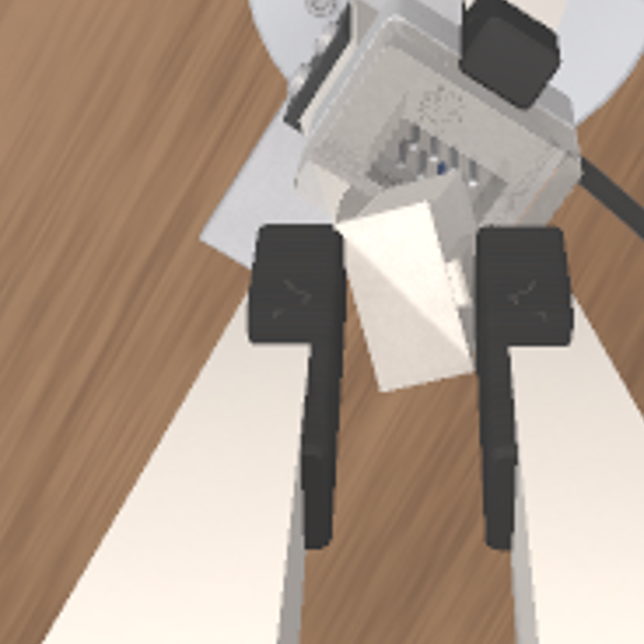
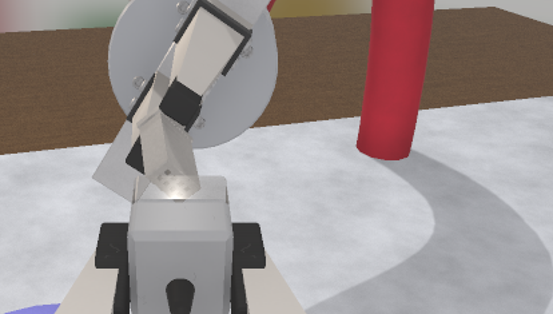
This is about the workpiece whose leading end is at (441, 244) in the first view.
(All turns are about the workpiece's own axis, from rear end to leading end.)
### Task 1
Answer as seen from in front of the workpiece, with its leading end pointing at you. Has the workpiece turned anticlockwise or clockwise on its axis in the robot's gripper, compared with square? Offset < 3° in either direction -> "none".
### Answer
clockwise
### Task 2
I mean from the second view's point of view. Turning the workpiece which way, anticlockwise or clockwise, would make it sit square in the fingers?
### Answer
anticlockwise
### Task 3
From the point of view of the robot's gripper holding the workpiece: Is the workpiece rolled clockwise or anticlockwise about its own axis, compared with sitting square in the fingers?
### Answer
anticlockwise
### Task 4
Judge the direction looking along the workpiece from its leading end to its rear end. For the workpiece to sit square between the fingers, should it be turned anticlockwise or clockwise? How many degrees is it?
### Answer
16° anticlockwise
